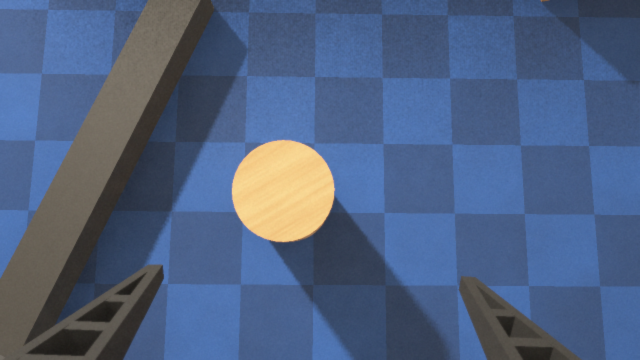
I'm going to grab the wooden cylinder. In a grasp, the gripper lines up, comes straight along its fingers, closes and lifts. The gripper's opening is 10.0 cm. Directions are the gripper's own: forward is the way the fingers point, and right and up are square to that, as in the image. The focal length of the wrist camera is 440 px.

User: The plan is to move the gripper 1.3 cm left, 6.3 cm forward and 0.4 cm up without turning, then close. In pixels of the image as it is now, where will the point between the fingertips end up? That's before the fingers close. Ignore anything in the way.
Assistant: [286, 190]

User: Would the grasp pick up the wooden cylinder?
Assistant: Yes.

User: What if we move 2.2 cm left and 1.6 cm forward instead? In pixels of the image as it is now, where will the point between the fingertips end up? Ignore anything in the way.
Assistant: [252, 250]

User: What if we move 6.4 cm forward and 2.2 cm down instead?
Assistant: [313, 238]

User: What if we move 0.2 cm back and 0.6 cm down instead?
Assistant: [311, 296]

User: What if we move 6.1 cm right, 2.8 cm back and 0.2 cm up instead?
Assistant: [529, 337]
